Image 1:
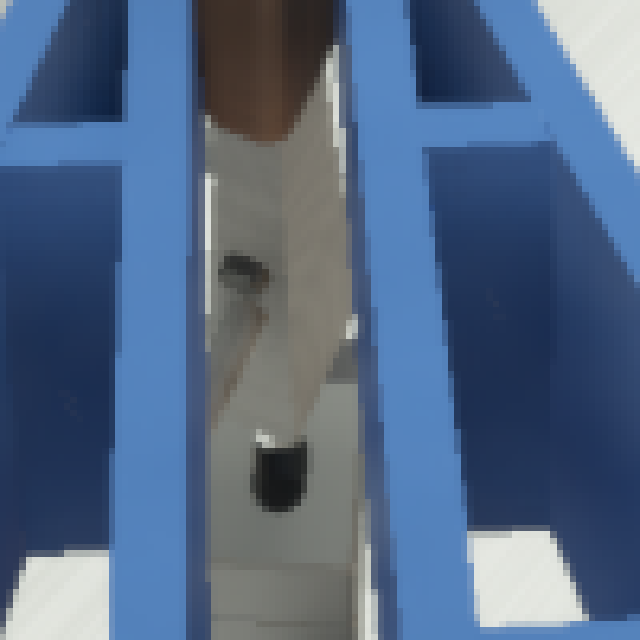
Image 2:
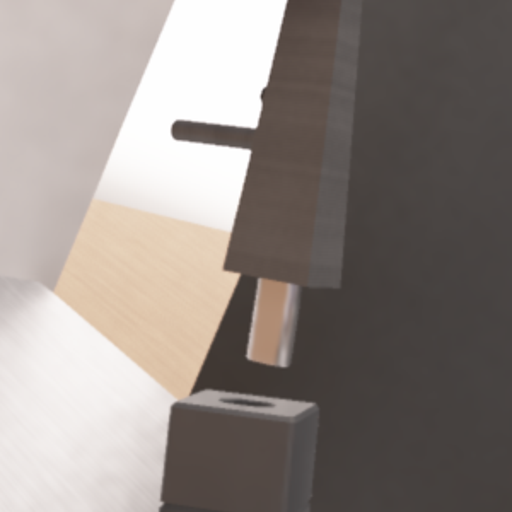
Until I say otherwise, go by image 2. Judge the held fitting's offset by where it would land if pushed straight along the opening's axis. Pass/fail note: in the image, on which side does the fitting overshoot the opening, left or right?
Right
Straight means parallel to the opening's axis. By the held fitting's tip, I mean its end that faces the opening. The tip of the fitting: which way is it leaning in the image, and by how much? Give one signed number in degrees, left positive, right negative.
3°
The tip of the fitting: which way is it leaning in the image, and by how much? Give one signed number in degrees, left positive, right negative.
3°
